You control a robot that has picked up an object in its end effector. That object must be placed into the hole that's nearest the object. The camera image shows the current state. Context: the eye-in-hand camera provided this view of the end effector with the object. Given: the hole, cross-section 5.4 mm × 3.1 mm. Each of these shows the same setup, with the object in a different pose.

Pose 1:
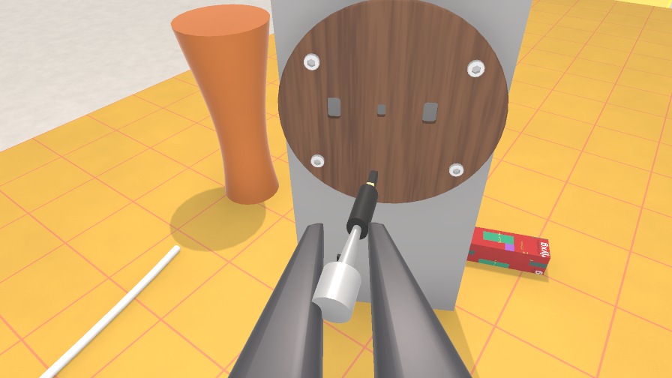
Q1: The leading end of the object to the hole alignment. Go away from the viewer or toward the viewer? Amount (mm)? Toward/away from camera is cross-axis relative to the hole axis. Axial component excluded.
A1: 3.9 mm toward

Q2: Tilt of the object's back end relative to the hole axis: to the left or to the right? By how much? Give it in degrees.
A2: 8° left

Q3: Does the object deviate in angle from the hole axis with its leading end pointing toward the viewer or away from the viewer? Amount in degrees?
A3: 6° toward
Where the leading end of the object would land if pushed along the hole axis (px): (380, 119)

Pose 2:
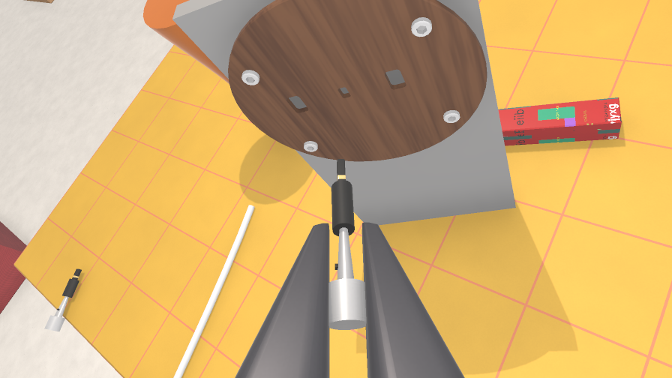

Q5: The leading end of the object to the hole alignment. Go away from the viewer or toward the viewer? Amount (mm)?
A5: 0.0 mm

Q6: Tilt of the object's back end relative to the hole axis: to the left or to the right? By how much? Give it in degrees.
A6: 5° right

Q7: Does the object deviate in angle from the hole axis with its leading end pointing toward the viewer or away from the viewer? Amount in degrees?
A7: 2° away
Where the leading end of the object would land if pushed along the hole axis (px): (344, 92)

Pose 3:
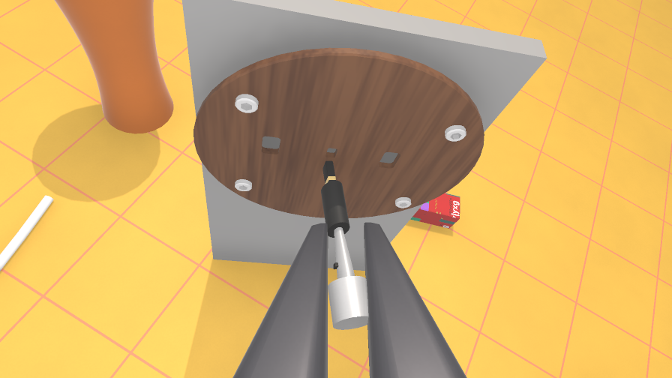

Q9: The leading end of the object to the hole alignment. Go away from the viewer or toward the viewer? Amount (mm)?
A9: 5.8 mm toward

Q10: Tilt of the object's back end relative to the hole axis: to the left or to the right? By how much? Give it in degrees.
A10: 9° right

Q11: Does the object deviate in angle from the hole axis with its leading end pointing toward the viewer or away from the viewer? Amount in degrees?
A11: 3° away
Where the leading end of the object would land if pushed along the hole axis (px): (327, 163)

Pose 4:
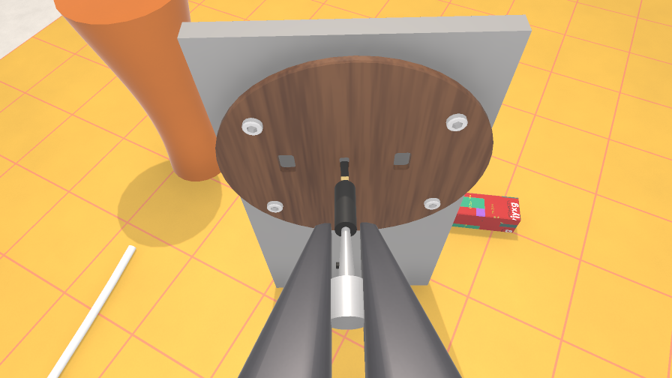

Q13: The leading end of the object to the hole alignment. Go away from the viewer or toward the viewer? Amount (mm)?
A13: 0.0 mm

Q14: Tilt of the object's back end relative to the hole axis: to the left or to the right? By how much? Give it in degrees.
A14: 0°

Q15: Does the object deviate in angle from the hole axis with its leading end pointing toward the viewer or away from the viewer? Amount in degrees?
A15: 0°
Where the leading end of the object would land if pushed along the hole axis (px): (344, 162)

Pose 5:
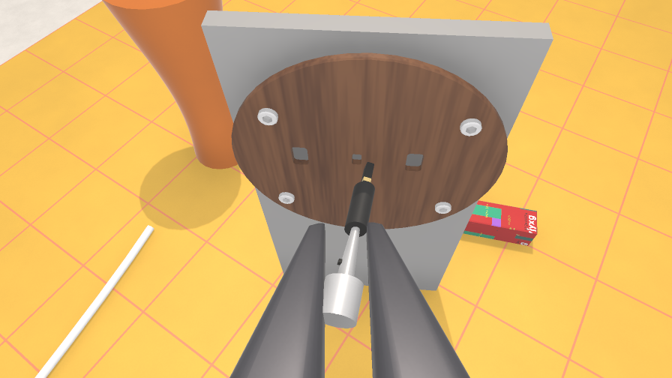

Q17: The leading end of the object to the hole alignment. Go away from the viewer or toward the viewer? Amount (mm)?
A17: 0.3 mm away

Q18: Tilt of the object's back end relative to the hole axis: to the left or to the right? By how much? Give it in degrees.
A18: 7° left

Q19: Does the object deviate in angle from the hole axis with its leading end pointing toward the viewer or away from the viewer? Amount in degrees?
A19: 0°
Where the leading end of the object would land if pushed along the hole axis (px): (369, 159)

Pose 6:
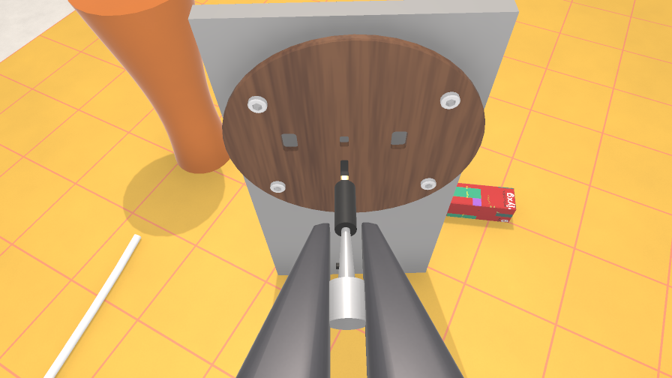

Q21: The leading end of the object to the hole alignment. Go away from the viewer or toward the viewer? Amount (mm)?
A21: 2.6 mm away

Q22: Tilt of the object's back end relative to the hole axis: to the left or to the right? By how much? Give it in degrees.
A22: 0°

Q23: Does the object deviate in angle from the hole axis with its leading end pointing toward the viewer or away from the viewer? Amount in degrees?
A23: 2° toward
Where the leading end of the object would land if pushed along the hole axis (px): (343, 136)

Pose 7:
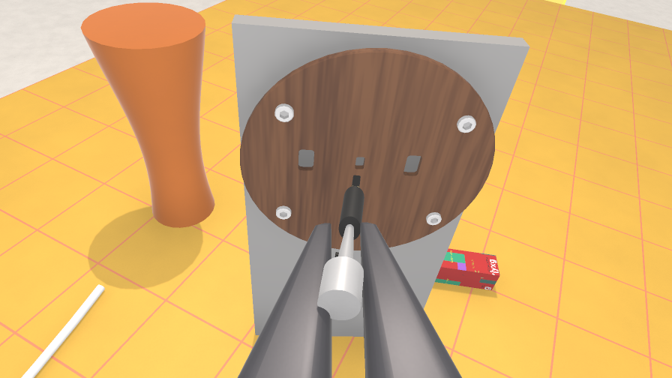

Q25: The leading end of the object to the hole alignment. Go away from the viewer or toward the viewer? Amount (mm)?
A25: 0.7 mm toward

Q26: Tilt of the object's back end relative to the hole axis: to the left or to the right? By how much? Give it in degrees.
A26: 8° left

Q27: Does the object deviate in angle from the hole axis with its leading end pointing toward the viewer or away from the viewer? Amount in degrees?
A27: 5° away
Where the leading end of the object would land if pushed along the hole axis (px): (355, 165)

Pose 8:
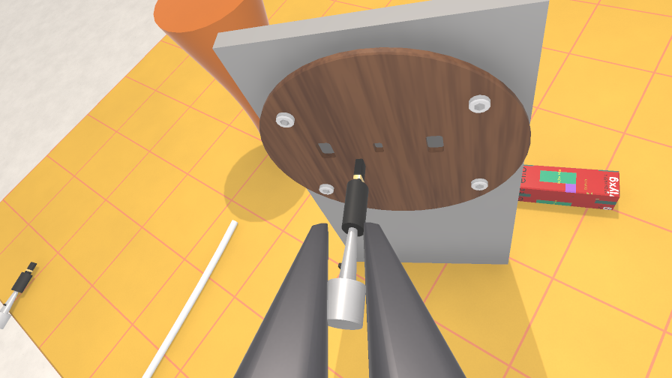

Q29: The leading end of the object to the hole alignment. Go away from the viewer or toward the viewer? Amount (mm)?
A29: 3.9 mm away

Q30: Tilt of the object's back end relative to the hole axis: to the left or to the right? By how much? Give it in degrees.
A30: 0°

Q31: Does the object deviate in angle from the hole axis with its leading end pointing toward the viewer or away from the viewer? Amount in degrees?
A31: 0°
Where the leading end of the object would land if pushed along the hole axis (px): (363, 139)
